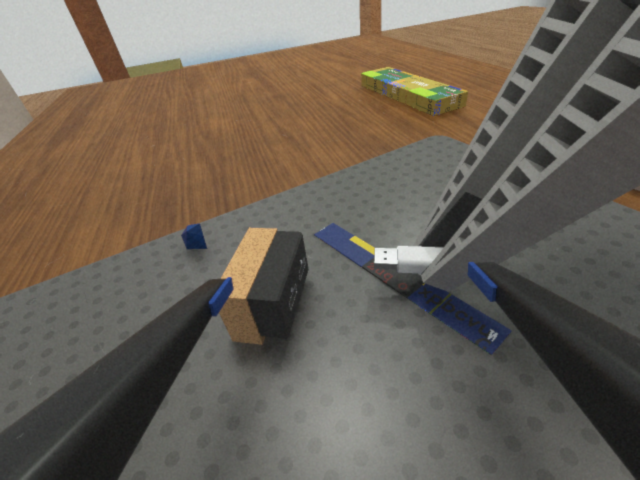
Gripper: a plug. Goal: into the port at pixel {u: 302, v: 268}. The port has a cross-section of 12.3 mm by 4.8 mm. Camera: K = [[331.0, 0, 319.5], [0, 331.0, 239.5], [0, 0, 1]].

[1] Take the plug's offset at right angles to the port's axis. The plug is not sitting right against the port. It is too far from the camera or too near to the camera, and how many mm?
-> Too far from the camera, by 7 mm.
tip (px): [374, 258]
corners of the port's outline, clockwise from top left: [304, 257], [305, 263], [300, 280], [298, 273]
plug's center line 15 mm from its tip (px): [403, 259]
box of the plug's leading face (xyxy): [374, 247, 374, 268]
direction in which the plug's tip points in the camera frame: [-0.99, -0.03, 0.17]
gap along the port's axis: 38 mm
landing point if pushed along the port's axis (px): [306, 254]
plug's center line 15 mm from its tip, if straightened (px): [403, 259]
